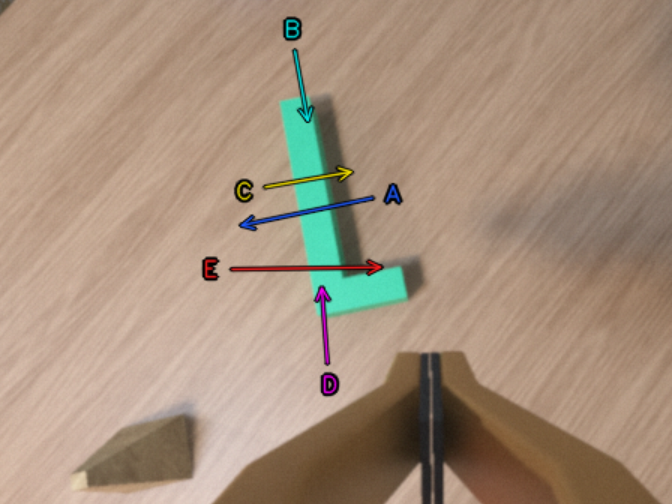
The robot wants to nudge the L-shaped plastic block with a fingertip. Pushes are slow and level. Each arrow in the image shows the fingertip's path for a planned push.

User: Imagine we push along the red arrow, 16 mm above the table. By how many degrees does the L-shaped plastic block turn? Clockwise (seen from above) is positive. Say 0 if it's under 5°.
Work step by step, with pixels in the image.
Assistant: The push goes from (231, 269) to (380, 267).
In the image, it goes mostly right.
The center of mass is at (329, 224).
The push's line passes below the center of mass.
Pushing right, below the center of mass, turns it counterclockwise.
Answer: -35
